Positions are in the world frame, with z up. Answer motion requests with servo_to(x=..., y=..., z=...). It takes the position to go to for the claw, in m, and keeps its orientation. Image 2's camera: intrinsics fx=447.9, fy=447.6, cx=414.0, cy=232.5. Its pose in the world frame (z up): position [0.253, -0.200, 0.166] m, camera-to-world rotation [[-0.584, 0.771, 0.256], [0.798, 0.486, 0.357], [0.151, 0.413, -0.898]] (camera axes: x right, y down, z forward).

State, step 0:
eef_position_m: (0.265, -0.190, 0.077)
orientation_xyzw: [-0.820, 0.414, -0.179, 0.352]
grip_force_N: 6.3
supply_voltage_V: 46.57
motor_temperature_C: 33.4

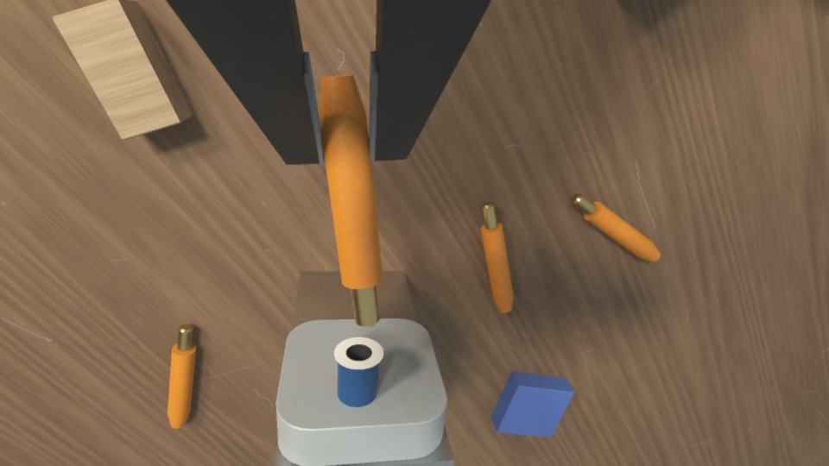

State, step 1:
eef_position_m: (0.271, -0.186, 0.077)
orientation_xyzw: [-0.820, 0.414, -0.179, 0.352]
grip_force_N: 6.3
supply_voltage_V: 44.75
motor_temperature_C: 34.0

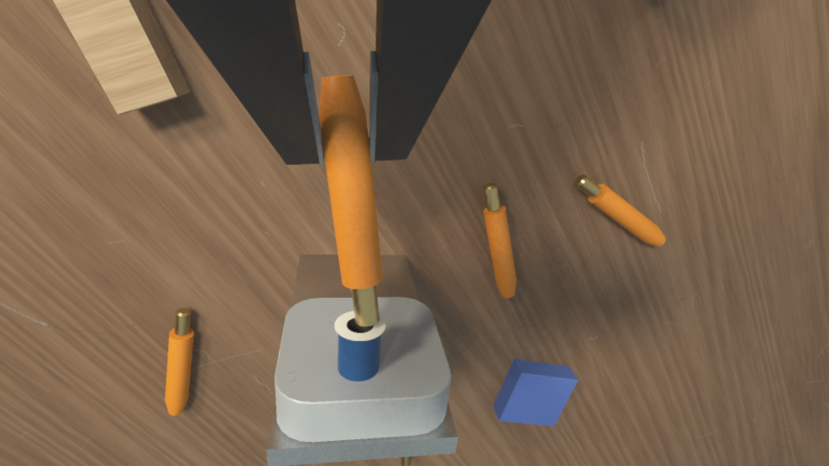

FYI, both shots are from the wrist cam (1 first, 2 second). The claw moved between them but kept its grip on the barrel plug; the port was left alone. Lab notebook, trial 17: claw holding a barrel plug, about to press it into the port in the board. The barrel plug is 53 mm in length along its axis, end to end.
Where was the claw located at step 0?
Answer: (0.265, -0.190, 0.077)
